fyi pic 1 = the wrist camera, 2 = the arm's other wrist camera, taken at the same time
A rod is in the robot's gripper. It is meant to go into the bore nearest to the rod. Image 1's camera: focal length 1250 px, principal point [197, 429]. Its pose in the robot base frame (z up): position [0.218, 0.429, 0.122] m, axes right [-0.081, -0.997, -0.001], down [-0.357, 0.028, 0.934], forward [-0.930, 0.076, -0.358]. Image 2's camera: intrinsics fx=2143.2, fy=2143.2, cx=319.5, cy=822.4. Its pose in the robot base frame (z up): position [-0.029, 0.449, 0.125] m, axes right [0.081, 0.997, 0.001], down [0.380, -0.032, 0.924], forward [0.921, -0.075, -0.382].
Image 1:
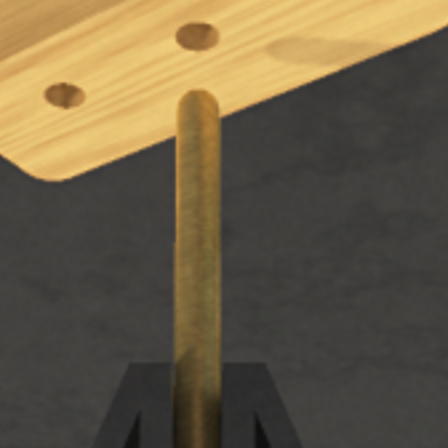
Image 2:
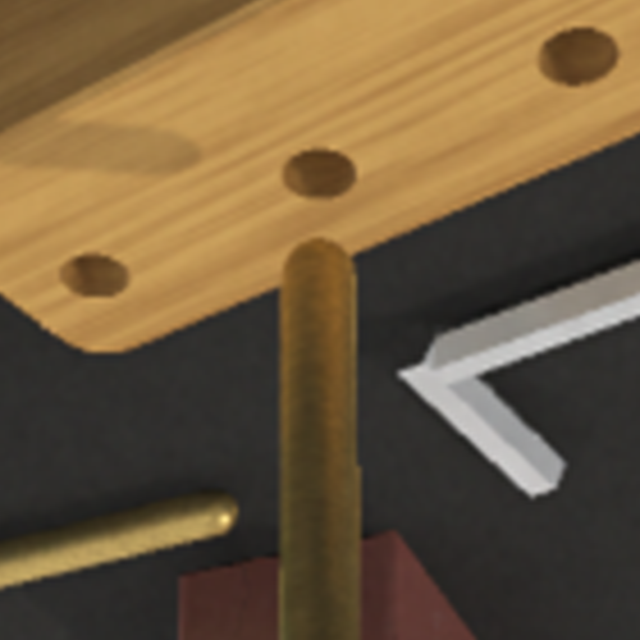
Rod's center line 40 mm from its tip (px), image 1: [197, 405]
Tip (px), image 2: [318, 246]
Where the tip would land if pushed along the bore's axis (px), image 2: [318, 163]
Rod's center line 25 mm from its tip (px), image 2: [319, 560]

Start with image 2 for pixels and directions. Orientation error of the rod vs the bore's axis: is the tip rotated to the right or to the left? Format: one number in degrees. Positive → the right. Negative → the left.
0
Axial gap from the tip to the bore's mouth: 7.2 mm

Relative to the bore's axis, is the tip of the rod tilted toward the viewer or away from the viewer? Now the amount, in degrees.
Away, 1°
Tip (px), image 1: [198, 93]
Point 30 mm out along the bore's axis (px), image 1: [197, 257]
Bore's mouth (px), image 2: [319, 174]
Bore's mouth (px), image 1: [197, 37]
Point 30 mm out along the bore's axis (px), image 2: [319, 542]
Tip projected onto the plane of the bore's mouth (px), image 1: [198, 43]

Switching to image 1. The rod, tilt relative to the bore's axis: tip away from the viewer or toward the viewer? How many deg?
Toward, 1°
